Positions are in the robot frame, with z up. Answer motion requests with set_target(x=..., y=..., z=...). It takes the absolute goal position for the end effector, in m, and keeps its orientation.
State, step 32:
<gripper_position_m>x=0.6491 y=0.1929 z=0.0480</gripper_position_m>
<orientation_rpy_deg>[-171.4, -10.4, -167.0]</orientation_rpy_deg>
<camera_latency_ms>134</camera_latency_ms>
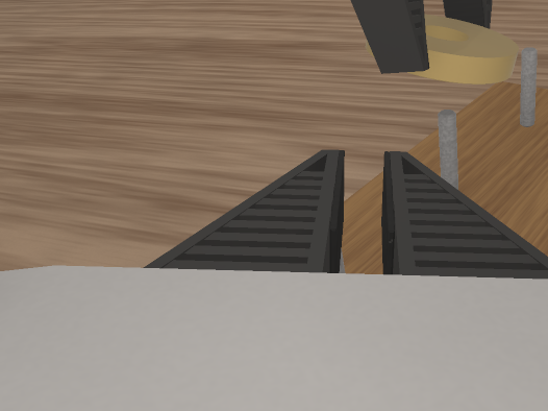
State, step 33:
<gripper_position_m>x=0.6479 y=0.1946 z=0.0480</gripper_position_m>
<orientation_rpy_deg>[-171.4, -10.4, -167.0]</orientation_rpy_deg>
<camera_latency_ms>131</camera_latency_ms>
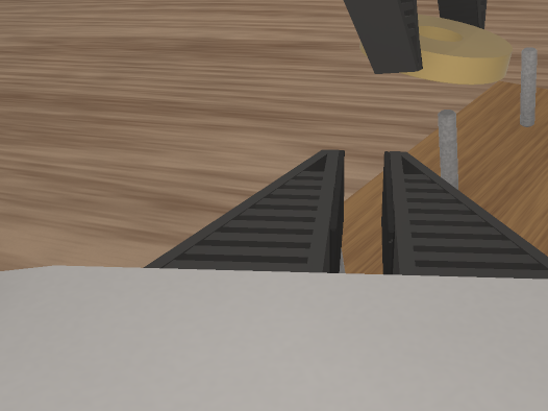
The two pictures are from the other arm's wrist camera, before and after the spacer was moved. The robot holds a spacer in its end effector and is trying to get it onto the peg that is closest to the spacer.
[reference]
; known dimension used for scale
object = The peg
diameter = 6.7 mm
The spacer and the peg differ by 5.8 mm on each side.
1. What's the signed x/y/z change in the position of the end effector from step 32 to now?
x=-0.0012 y=0.0017 z=0.0000
